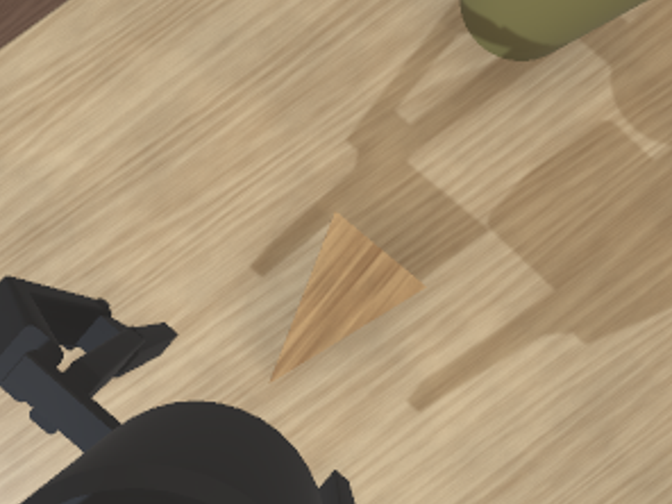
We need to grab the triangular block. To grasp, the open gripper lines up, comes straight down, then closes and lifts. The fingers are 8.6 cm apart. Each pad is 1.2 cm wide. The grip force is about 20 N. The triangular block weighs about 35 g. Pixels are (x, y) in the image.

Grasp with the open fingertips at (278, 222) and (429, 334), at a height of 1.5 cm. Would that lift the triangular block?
Yes.
